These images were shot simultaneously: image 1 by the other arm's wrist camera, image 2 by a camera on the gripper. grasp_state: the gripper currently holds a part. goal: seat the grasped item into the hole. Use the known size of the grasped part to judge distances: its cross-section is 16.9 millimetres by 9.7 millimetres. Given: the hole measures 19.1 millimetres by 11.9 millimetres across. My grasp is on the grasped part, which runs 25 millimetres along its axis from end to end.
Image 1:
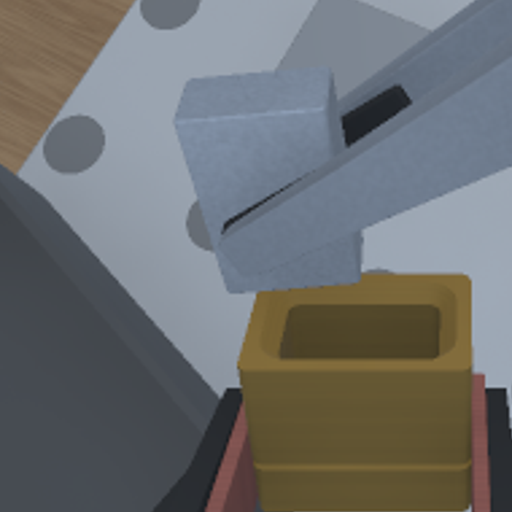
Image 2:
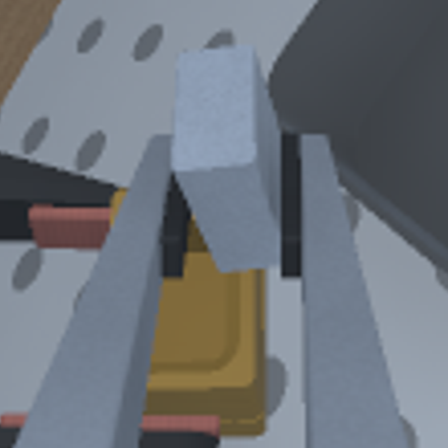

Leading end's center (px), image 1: [296, 265]
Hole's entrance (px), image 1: [360, 319]
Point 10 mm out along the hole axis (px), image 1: [355, 249]
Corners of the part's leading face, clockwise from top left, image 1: [236, 247], [364, 236], [360, 284], [226, 295]
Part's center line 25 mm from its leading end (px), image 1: [254, 93]
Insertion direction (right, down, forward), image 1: [0.00, 0.82, 0.58]
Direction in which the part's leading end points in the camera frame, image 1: [0.09, 0.75, 0.66]
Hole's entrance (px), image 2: [179, 282]
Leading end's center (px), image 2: [254, 211]
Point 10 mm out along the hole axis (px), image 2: [168, 251]
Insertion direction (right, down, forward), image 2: [0.06, 0.61, 0.79]
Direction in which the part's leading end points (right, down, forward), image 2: [0.17, 0.66, 0.73]
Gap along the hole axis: 1.3 mm
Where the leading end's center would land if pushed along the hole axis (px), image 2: [255, 215]
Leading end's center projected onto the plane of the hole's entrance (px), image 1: [297, 274]
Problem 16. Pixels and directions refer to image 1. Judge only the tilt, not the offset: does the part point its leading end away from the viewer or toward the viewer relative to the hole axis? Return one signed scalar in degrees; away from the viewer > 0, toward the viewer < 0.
+6
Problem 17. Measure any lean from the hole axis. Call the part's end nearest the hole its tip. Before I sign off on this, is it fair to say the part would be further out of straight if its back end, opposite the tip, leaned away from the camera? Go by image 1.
No
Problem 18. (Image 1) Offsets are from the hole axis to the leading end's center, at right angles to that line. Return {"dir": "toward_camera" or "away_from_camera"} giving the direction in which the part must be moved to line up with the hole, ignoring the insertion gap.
{"dir": "toward_camera"}
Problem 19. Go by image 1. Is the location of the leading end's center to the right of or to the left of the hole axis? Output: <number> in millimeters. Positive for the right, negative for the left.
-7.2
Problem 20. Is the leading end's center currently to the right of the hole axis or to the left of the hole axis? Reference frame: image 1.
Left
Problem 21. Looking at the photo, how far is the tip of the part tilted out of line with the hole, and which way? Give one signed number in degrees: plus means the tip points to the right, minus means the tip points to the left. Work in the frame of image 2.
5°
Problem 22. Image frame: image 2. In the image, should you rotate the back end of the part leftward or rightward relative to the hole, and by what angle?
Rightward, 5°
